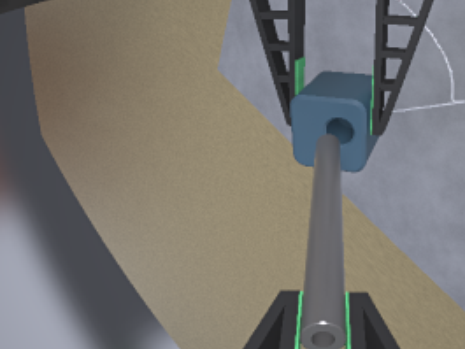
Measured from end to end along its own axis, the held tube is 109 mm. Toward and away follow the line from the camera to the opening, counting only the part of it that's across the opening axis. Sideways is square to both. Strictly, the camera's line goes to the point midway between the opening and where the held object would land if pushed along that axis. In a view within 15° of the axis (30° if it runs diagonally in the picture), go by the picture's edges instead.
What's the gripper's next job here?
Tilt the held tube's tail end 12° to the left and 13° away from the viewer, pivoting on its tip. Shift the held tube 0.8 mm to the right and 2.8 mm toward the viewer. Then guide it straight in.
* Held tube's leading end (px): (328, 145)
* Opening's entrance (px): (339, 132)
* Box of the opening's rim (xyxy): [325, 119, 352, 145]
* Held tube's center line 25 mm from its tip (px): (327, 171)
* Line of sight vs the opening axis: 30°
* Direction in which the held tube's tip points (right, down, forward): [-0.02, -0.41, 0.91]
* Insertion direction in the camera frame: [0.27, -0.46, 0.85]
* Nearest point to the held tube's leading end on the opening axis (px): (332, 141)
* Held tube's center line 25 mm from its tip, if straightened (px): (308, 174)
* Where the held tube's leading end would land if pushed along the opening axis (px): (334, 136)
